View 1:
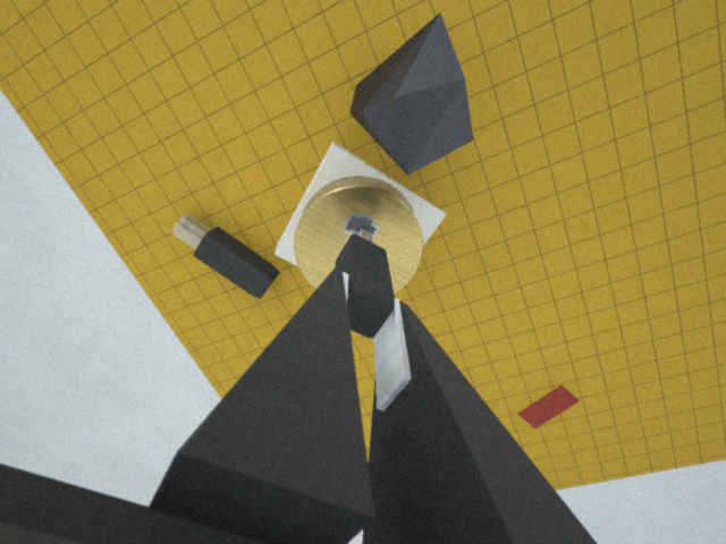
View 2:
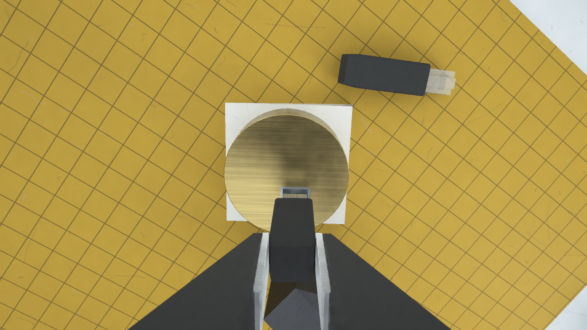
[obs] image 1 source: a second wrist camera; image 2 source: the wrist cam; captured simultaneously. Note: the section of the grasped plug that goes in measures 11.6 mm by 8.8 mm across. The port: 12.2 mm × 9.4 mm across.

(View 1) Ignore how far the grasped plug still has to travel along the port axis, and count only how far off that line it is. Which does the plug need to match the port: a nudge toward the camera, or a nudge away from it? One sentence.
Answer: It needs a nudge toward the camera.
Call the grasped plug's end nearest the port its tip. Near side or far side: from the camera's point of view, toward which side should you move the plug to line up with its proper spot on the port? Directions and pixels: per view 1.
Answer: Near side
